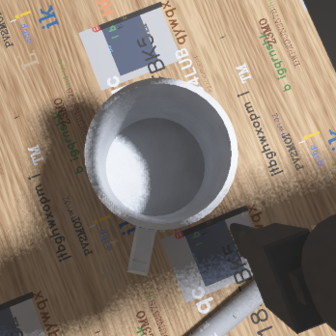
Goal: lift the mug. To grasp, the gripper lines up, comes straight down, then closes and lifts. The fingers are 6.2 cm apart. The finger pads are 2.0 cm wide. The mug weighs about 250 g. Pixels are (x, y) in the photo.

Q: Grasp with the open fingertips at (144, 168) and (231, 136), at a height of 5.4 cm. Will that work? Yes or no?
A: Yes
